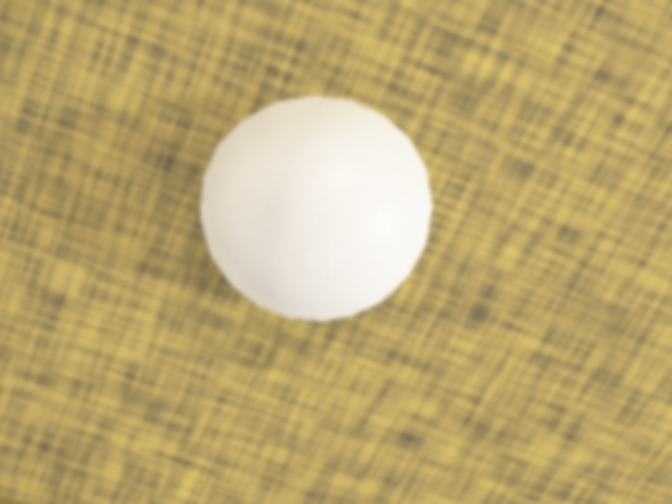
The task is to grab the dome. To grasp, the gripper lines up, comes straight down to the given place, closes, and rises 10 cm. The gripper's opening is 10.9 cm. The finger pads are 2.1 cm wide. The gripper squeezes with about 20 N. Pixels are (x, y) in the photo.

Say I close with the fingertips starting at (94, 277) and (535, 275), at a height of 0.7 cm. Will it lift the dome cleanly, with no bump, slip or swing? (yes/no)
yes
